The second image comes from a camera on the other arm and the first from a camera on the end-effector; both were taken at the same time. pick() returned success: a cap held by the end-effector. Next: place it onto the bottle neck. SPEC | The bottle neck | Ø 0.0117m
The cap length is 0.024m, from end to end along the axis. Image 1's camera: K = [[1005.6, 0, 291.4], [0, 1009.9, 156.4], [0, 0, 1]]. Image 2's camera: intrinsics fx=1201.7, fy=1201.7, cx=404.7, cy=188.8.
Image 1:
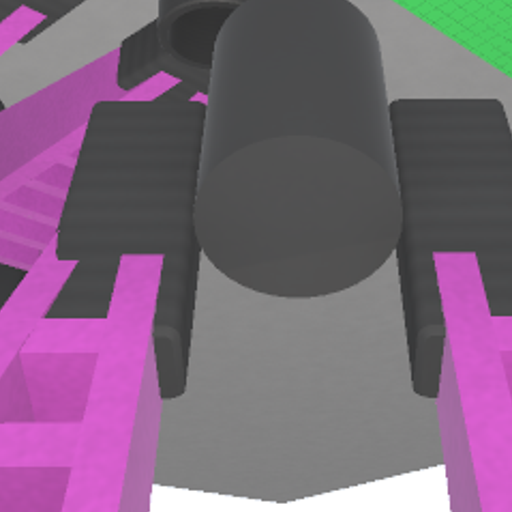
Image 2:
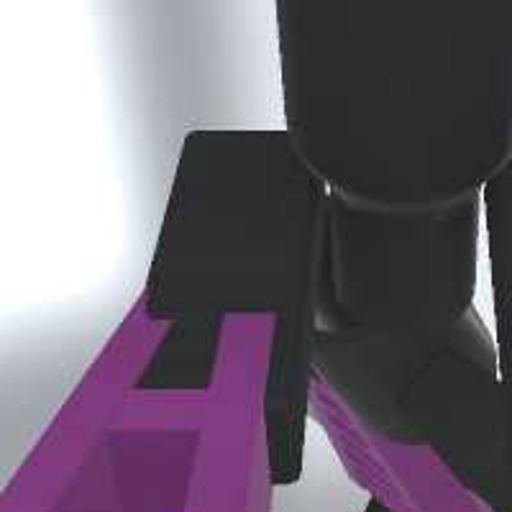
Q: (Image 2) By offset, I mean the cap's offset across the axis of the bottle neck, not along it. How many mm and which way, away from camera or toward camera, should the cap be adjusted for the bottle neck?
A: 6.0 mm toward the camera.

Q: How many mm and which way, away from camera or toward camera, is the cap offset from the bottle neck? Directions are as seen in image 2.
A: 6.0 mm away from the camera.

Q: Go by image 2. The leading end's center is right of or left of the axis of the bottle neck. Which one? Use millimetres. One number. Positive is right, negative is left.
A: -5.2

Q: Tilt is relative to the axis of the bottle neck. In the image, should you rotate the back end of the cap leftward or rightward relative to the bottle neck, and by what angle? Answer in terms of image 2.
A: Leftward, 17.8°

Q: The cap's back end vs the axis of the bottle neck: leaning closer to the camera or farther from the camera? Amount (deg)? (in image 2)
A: Farther, 16.1°

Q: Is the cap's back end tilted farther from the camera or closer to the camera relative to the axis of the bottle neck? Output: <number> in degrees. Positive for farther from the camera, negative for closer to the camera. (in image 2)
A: +16.1
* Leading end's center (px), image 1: (297, 60)
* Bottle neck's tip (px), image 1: (216, 37)
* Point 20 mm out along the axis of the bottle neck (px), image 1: (213, 217)
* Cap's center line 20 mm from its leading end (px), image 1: (297, 186)
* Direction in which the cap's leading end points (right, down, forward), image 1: [0.00, -0.59, 0.81]
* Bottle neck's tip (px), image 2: (405, 285)
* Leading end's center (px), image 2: (343, 264)
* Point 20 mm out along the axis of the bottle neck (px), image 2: (405, 433)
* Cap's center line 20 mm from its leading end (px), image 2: (409, 353)
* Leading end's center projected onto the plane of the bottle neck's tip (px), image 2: (342, 237)
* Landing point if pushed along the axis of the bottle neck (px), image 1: (296, 33)
